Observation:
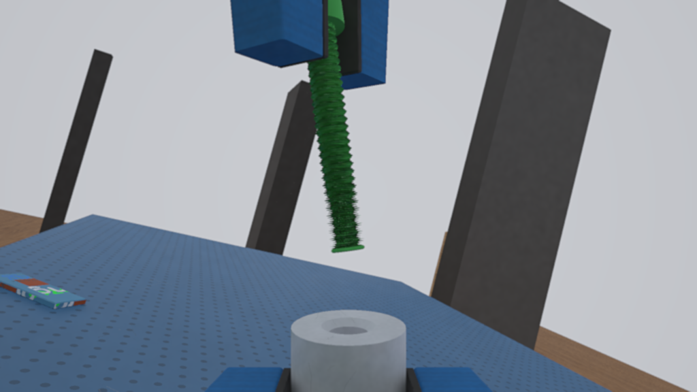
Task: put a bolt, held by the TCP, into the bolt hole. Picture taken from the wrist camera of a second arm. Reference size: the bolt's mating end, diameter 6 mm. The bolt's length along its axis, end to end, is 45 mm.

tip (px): [348, 250]
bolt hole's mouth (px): [348, 325]
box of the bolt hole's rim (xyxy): [328, 319, 368, 331]
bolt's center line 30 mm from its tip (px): [325, 81]
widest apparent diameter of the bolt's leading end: 34 px
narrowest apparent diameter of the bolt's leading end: 1 px
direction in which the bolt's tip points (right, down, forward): [0.13, 0.99, -0.09]
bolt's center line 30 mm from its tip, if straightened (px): [348, 74]
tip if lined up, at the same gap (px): [348, 252]
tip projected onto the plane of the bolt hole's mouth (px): [348, 322]
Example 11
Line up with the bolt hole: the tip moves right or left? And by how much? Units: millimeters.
right, 0.1 mm
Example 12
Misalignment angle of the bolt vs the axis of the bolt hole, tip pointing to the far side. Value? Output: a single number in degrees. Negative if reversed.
-5
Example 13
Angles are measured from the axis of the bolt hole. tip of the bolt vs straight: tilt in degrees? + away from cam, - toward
-5°
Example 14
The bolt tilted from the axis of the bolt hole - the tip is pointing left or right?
right
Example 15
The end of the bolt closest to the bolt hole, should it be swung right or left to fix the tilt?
It should be swung left.
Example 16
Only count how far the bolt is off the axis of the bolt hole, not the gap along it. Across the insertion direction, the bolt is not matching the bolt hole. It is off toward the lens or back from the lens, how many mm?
Back from the lens, 1.6 mm.
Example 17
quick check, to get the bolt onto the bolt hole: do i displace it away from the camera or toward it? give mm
toward the camera, 1.6 mm
